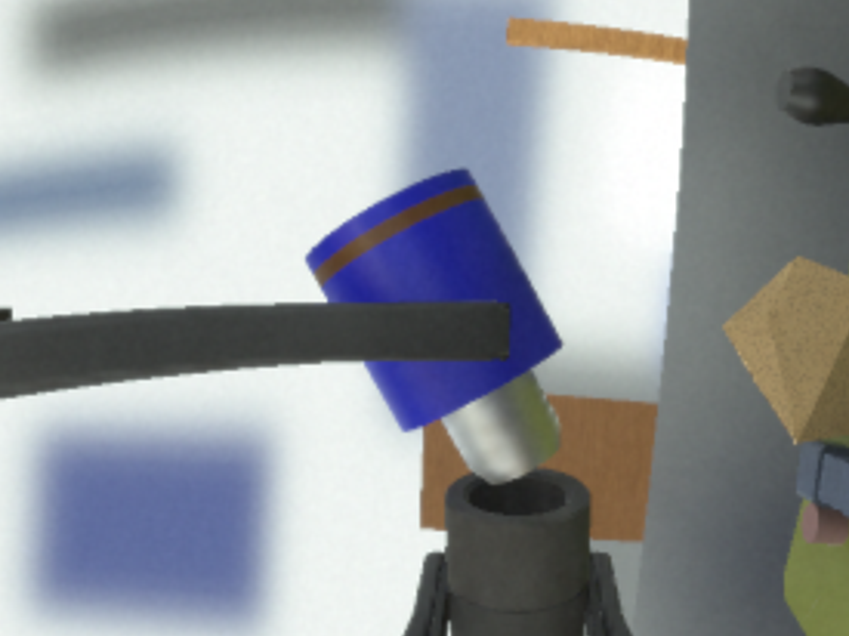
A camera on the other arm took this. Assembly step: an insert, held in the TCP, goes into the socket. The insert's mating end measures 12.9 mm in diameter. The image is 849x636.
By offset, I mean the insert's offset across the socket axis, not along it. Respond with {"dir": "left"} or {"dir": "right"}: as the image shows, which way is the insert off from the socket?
{"dir": "right"}
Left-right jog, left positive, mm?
0.9 mm
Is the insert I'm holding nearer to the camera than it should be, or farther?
It's nearer than it should be.
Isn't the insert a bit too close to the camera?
Yes
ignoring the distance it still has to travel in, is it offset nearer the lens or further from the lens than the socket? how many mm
nearer the lens, 2.0 mm
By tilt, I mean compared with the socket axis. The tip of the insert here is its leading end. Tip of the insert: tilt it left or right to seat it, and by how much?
Left by 28°
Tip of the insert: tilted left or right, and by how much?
Right by 28°
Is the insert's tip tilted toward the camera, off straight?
Yes.
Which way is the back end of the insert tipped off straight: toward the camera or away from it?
The back end is tipped away from the camera.
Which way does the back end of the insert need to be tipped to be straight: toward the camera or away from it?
The back end needs to be tipped toward the camera.
